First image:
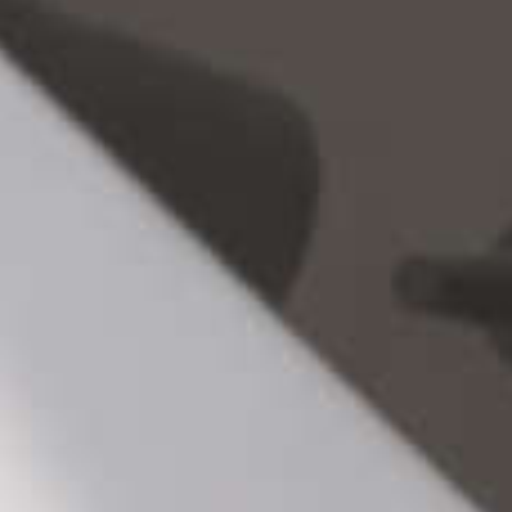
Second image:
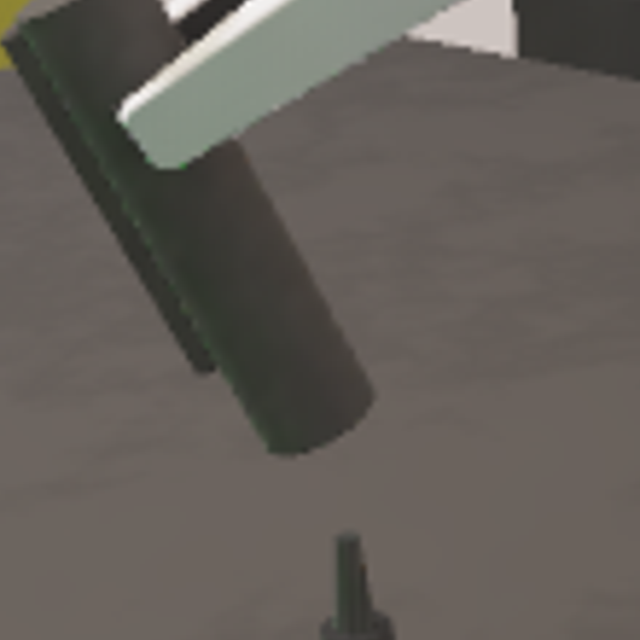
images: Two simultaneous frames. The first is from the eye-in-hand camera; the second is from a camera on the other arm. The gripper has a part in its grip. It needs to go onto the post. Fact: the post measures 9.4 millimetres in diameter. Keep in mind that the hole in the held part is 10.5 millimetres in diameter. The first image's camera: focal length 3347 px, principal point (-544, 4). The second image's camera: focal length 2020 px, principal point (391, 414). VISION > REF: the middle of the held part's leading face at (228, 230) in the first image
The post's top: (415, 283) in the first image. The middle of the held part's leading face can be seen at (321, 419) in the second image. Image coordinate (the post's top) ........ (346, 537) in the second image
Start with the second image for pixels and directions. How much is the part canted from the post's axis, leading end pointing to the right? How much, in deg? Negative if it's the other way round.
21.3

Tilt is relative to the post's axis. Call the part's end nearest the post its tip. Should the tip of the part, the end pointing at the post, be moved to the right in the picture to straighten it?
No

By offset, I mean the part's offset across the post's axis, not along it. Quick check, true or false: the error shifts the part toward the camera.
False

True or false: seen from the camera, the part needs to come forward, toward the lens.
True

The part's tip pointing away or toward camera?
away

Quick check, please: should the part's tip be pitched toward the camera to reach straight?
Yes
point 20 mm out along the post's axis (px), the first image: (142, 259)
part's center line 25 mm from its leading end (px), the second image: (213, 230)
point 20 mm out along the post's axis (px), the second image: (328, 369)
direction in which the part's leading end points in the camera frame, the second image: [0.44, 0.80, 0.41]
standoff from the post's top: 14.0 mm
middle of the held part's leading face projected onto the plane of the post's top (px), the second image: (334, 535)
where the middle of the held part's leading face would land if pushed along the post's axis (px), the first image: (414, 249)

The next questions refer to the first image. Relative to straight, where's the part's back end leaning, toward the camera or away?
It's leaning away from the camera.

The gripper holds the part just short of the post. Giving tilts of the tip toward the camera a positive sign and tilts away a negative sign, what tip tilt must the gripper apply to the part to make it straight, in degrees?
-18.0°
